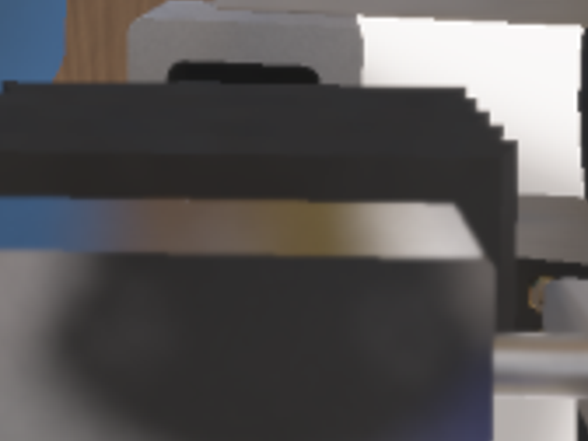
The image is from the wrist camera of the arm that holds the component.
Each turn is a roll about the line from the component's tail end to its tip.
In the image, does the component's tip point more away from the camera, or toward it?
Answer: Away
